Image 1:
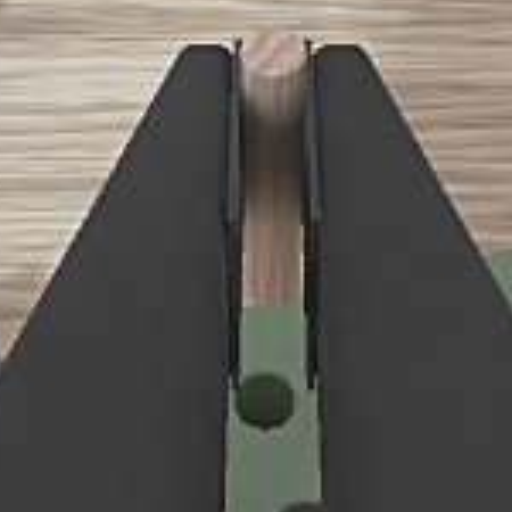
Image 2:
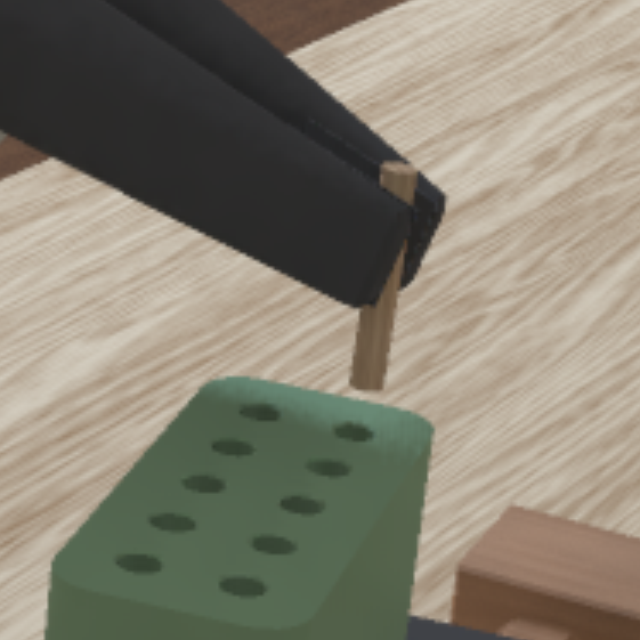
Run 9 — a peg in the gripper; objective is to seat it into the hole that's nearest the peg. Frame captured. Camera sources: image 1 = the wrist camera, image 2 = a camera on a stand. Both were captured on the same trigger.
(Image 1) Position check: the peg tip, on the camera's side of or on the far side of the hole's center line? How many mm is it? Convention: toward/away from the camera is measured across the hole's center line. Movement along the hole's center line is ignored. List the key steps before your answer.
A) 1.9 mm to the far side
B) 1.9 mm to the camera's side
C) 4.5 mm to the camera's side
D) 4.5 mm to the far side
Image 1: lower end at [273, 285], hole at [265, 399]
Image 2: lower end at [366, 385], hole at [328, 466]
Let g be the gap along the axis, d the offset away from image 1's camera, and s the offset to the right in image 1
s ≈ -0.3 mm
In image 1 it looks 10.6 mm out along the axis: 0.47 g + 0.88 d = 10.6
In image 2 it looks 12.1 mm out along the axis: 0.92 g - 0.22 d - 0.34 s = 12.1
Solving: g = 14.1 mm, d = 4.5 mm
Answer: D

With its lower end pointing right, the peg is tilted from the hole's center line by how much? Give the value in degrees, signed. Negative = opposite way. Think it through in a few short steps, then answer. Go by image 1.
Lower end at [273, 285]
30 mm back along its center line: [273, 74]
If it were straight, that would be at [293, 75]
The difference has a component of 20.3 px left
At about 12.95 px/mm, that's 20.3 / 12.95 = 1.6 mm
Its upper end leans asin(1.6 / 30) = 3° that way, so its lower end points right
Answer: +3
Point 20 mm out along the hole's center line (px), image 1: [275, 292]
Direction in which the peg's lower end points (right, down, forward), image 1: [0.00, 0.61, 0.80]
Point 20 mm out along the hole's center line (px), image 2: [344, 338]
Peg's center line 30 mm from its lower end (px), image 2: [397, 185]
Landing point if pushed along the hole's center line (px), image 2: [354, 476]
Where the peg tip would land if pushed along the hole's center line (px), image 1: [265, 359]

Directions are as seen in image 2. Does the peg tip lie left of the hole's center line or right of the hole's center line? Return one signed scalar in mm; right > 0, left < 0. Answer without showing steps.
+3.9

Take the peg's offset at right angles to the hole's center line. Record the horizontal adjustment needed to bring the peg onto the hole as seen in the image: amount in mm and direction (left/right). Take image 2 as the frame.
3.9 mm left

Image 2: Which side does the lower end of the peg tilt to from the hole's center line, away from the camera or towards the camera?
Towards

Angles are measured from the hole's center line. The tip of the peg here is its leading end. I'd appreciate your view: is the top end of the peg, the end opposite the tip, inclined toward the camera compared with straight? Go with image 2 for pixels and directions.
No
